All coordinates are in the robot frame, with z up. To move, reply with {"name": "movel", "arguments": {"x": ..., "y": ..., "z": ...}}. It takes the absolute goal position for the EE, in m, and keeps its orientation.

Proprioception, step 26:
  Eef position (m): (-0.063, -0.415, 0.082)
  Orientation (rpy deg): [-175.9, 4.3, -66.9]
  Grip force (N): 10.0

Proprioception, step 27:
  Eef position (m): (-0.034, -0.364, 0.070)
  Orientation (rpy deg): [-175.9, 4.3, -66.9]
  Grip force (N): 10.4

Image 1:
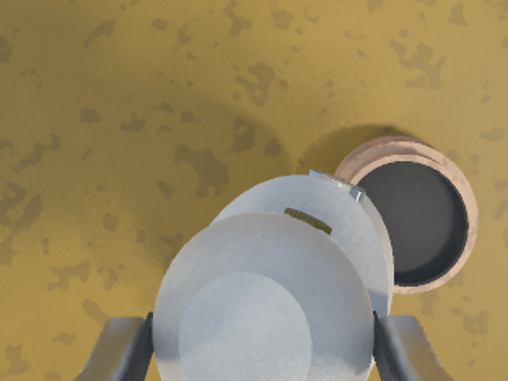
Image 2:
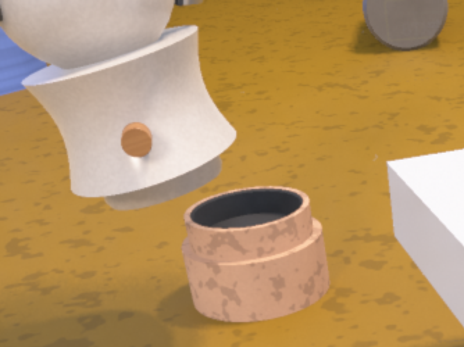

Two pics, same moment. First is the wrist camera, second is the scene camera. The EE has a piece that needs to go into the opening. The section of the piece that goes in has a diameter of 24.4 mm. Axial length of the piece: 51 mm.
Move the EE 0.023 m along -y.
{"name": "movel", "arguments": {"x": -0.034, "y": -0.387, "z": 0.070}}
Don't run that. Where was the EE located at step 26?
(-0.063, -0.415, 0.082)
